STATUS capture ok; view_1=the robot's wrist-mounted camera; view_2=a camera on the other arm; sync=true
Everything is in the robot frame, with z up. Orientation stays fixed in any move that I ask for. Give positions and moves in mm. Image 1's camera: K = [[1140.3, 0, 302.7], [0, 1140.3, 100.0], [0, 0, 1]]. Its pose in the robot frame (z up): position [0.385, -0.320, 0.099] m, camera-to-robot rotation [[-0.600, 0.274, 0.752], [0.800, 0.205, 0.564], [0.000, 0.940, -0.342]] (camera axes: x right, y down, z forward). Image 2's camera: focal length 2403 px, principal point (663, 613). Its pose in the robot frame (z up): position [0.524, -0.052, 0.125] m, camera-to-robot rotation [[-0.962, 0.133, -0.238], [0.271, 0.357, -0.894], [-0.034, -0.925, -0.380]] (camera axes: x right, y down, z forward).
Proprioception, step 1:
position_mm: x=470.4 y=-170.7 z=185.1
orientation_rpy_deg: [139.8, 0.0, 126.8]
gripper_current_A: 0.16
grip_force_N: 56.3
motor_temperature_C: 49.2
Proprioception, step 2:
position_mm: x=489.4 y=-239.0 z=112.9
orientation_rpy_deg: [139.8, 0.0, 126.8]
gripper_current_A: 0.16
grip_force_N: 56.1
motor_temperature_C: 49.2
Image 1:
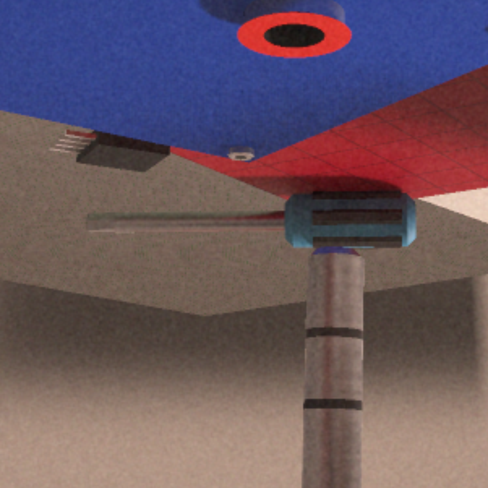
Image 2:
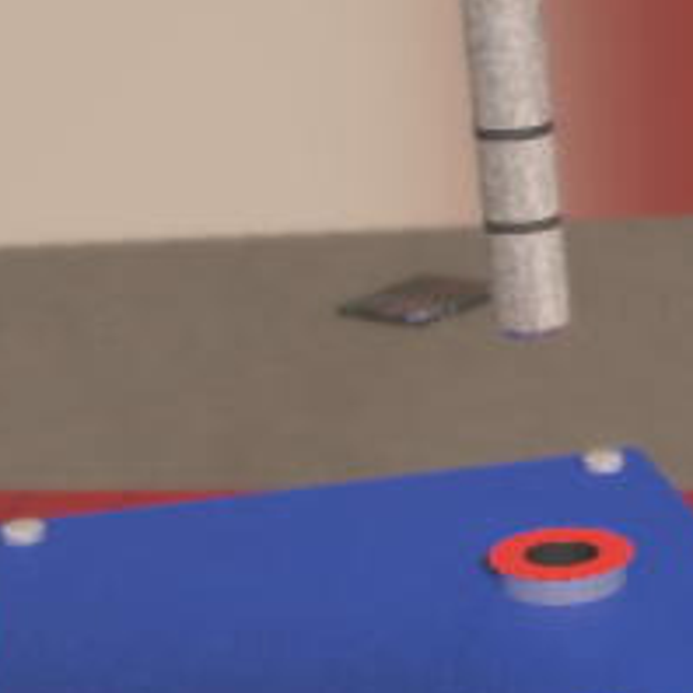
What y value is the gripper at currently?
-239.0
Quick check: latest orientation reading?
[139.8, 0.0, 126.8]
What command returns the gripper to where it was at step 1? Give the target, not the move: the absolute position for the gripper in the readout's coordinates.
x=470.4 y=-170.7 z=185.1
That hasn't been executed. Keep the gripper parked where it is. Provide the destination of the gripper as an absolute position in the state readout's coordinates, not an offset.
x=489.4 y=-239.0 z=112.9
